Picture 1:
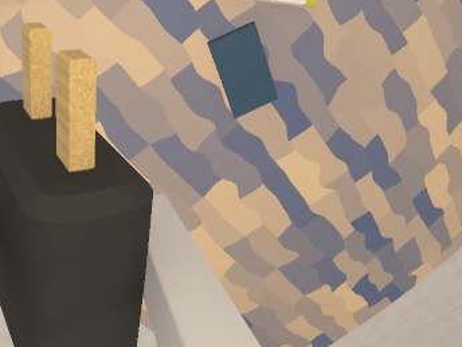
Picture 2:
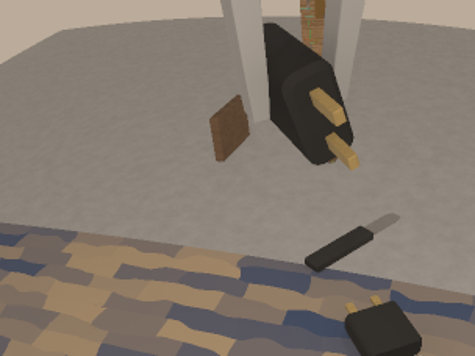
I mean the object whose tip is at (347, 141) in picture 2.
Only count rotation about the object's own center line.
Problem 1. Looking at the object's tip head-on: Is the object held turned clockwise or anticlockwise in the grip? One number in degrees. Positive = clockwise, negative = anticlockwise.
-18

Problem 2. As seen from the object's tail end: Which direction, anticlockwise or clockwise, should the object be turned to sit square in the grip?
Anticlockwise

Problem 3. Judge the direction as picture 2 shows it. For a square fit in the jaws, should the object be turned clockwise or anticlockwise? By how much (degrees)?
18 deg clockwise
